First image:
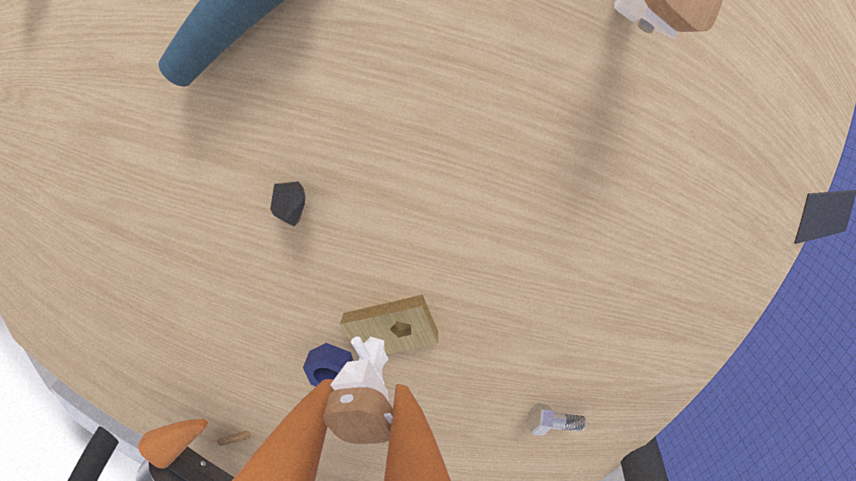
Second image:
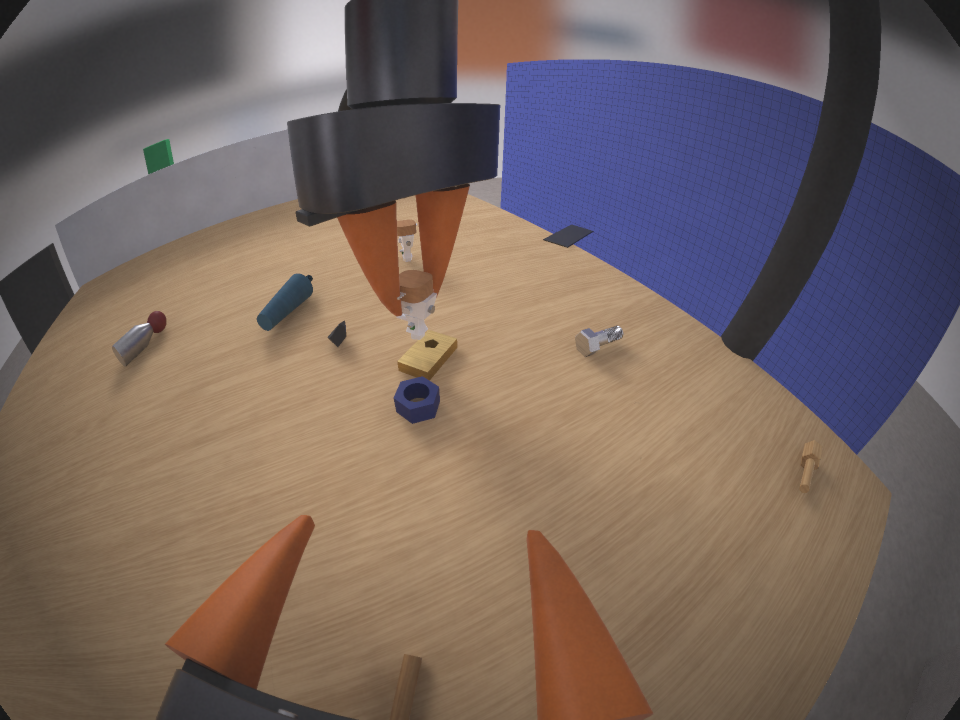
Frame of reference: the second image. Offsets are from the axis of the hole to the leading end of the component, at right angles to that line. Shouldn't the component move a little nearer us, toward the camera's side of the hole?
No
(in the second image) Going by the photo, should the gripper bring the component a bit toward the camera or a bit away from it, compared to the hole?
A bit away from the camera, 6 mm.
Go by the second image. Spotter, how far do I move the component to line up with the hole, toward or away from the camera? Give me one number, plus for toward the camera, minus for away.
-6 mm
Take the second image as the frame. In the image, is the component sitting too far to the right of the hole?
No
